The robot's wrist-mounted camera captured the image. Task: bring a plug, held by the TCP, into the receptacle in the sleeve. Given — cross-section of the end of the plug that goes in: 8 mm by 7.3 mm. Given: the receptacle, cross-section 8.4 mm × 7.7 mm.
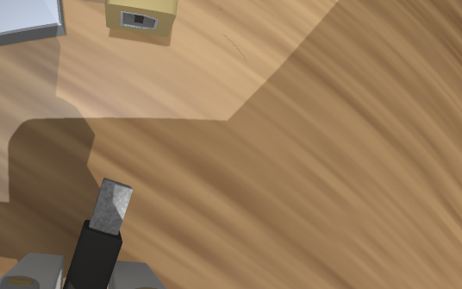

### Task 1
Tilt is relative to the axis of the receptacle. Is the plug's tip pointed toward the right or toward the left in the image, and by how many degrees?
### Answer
Toward the right, 8°
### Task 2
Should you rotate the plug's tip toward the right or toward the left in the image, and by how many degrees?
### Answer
Toward the left, 8°
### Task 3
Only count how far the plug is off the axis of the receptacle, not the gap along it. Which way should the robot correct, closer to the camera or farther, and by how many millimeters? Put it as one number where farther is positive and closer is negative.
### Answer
-3.2 mm
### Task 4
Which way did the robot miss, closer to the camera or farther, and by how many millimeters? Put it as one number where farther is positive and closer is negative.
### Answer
+3.2 mm
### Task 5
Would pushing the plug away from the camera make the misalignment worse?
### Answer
Yes
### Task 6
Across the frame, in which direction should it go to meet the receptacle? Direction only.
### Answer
left
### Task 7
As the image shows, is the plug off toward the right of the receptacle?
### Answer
Yes
